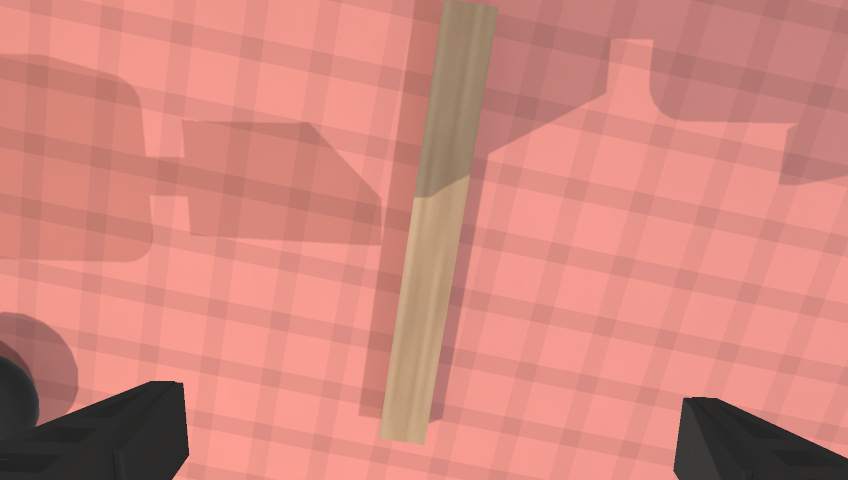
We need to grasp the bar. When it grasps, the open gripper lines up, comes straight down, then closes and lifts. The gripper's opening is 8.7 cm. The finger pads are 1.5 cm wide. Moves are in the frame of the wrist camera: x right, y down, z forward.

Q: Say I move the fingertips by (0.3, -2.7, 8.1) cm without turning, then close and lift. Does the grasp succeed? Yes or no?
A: No
